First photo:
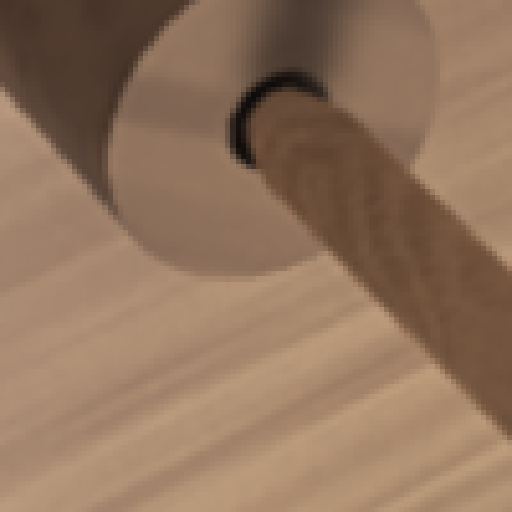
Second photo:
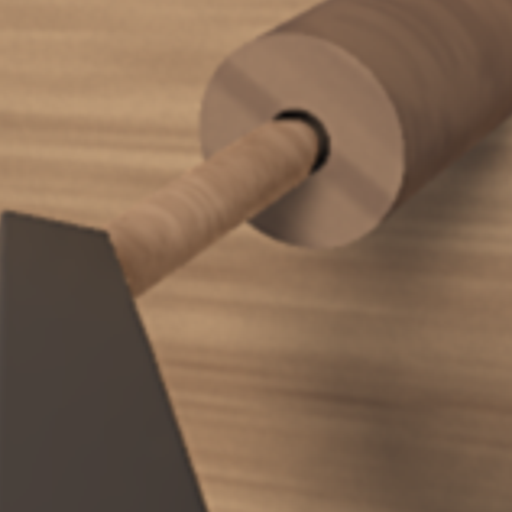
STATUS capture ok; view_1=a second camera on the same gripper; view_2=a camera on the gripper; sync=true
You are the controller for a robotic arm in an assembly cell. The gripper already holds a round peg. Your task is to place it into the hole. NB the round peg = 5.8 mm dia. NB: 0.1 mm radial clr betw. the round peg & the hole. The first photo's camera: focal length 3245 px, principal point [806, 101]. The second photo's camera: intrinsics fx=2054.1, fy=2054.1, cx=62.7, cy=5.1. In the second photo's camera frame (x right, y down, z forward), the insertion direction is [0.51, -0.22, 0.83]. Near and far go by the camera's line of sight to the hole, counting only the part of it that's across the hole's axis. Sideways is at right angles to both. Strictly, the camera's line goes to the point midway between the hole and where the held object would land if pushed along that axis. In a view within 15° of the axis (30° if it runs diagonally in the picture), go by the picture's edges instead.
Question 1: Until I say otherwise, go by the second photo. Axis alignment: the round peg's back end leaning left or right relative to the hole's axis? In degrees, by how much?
0°

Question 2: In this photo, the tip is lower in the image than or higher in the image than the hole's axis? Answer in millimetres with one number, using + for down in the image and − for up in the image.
0.0
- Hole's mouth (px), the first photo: [278, 120]
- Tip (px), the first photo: [280, 122]
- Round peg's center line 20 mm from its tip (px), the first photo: [475, 319]
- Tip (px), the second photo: [297, 142]
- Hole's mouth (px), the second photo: [298, 142]
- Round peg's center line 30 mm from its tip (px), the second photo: [127, 256]
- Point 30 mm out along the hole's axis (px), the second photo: [128, 256]
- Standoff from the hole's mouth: 0.2 mm
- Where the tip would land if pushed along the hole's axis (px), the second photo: [298, 142]
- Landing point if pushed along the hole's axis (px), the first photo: [279, 120]
